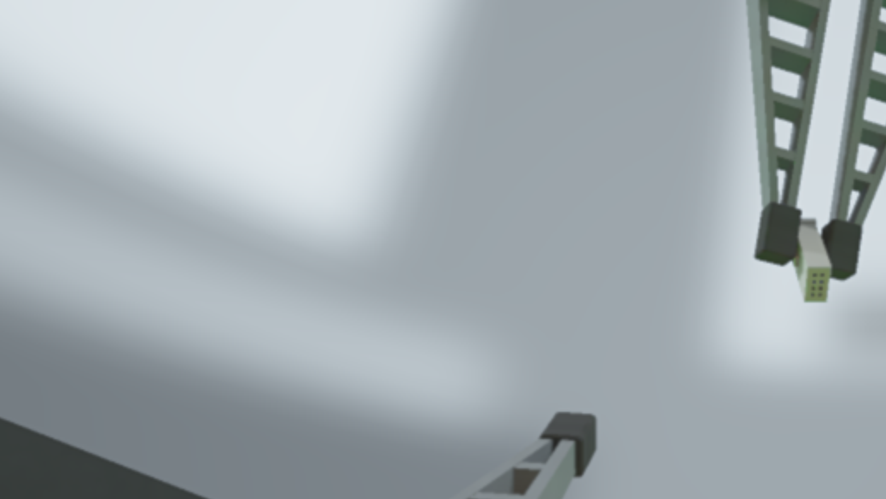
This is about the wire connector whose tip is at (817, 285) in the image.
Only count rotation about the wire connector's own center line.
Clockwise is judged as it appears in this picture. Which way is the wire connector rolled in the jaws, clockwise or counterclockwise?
counterclockwise
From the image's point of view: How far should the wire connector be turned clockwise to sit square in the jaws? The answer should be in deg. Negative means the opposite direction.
15
